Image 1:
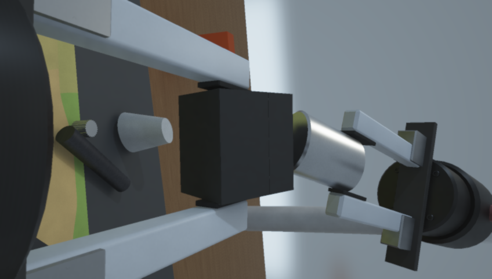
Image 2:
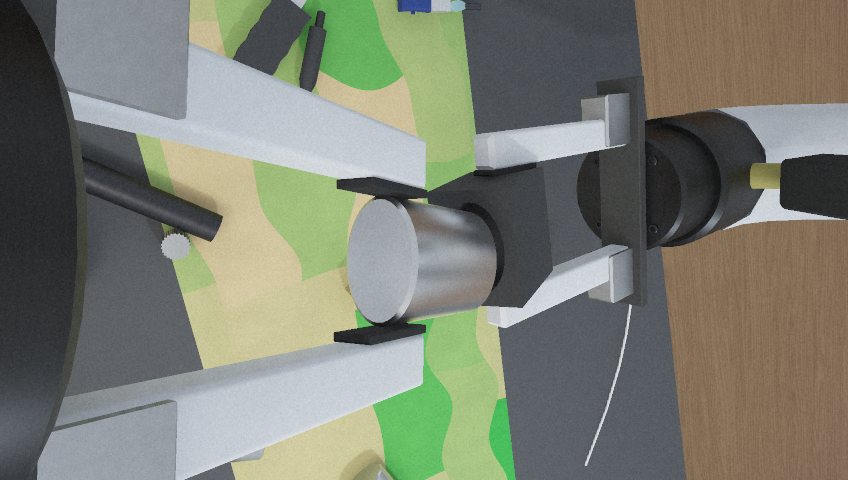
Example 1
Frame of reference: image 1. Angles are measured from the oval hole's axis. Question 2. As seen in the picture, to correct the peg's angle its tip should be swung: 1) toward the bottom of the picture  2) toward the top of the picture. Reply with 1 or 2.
1

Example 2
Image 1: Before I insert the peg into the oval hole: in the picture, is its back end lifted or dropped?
Dropped

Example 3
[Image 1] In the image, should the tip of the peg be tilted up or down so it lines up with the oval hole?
down

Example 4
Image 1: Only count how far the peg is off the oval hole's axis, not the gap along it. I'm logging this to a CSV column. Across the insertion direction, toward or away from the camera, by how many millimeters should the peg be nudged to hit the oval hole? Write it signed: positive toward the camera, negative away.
-3.5

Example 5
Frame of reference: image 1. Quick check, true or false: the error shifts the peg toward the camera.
True

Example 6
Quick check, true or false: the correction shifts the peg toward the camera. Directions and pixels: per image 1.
False
